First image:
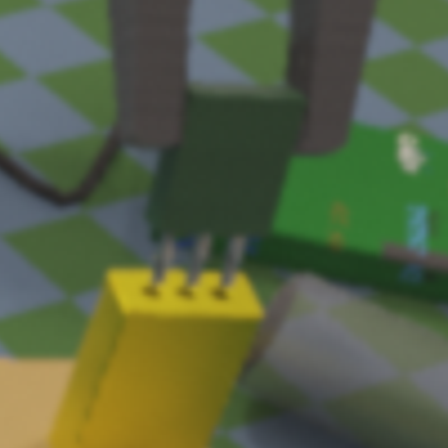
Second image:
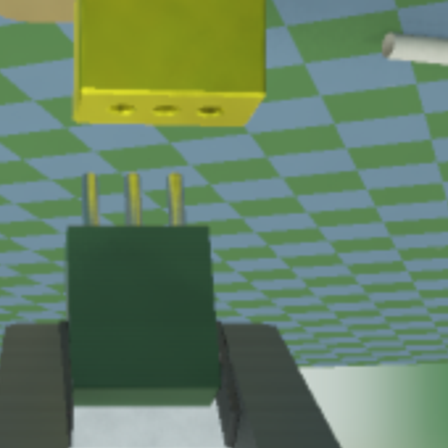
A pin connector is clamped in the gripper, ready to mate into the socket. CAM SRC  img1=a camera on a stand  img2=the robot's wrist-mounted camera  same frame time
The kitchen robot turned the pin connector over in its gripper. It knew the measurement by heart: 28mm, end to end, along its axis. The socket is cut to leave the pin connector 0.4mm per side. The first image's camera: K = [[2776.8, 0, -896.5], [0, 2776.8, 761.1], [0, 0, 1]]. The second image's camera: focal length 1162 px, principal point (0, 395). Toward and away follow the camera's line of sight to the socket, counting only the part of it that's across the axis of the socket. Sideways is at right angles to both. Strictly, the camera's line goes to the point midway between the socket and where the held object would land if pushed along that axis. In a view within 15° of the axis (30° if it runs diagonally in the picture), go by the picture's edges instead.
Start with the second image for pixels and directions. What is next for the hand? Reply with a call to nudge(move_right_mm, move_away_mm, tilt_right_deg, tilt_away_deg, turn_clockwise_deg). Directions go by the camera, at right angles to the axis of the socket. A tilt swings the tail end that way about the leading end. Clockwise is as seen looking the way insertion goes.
nudge(3.9, -6.0, -3, 16, 1)
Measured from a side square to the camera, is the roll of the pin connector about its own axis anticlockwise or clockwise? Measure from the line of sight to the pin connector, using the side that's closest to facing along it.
Clockwise
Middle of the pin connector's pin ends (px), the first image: (191, 283)
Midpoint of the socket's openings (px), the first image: (186, 291)
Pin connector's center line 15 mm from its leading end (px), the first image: (217, 182)
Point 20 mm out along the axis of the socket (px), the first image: (231, 177)
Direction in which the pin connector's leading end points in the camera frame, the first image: [-0.06, 0.87, 0.49]
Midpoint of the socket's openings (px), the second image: (166, 110)
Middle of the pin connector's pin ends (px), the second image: (132, 177)
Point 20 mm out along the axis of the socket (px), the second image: (164, 282)
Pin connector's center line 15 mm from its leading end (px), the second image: (137, 289)
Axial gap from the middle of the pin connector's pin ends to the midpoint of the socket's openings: 6.0 mm
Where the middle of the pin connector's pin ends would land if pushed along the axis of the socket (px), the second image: (132, 128)
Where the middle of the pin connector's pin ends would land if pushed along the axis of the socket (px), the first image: (178, 317)
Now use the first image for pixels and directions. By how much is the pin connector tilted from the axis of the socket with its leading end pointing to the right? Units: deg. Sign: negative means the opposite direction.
7
